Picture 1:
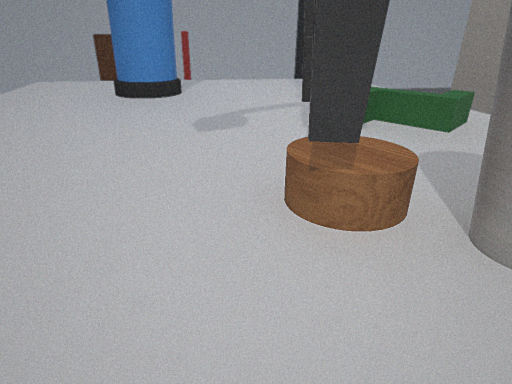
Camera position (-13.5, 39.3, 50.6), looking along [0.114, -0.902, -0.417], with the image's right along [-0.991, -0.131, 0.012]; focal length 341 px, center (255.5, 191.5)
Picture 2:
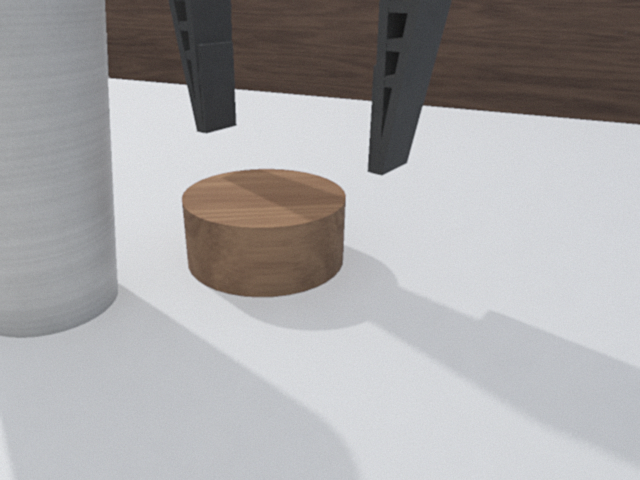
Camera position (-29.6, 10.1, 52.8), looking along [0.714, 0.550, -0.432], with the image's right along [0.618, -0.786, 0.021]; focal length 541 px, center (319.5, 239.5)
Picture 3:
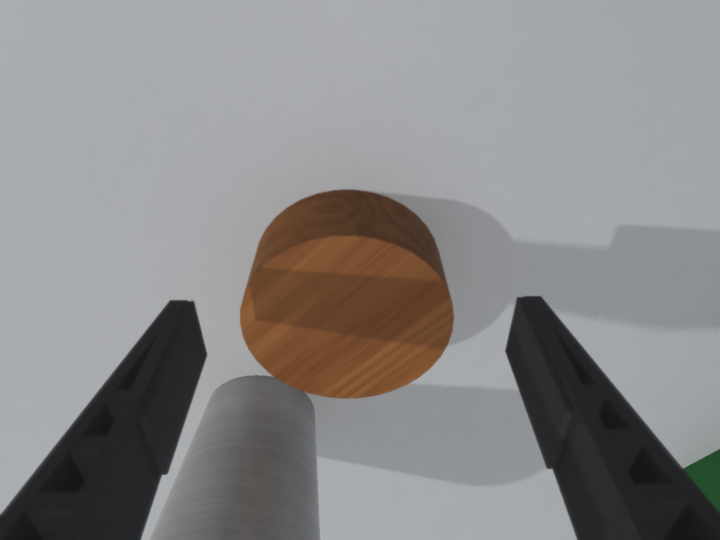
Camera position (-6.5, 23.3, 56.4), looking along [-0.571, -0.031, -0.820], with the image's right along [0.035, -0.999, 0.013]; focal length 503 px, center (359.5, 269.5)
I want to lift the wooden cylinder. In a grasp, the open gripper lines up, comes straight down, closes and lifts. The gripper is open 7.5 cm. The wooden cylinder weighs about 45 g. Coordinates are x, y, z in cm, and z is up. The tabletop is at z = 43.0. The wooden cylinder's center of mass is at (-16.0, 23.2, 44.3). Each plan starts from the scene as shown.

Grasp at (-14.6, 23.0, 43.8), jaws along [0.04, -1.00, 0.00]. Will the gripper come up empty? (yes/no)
no

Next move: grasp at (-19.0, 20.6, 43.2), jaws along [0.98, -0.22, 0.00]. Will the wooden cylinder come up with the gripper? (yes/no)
no

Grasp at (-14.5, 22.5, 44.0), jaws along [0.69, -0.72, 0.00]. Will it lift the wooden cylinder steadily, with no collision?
No

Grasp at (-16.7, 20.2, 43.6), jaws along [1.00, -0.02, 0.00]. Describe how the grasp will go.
It slips out as the fingers close.

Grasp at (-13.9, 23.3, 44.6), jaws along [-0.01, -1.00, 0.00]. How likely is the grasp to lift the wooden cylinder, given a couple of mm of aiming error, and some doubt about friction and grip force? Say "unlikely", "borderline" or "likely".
borderline

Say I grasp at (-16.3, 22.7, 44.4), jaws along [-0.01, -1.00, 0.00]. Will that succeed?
Yes

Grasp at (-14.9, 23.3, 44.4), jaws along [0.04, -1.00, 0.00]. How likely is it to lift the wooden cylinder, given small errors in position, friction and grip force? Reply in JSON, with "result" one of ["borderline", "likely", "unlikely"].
{"result": "likely"}

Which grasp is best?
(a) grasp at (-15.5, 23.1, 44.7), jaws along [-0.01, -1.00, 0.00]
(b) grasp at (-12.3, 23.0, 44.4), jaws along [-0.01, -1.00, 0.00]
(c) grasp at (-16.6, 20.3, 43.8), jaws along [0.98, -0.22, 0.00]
(a)

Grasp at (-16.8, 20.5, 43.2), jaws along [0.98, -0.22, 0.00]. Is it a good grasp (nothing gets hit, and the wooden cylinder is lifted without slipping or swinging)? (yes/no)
no
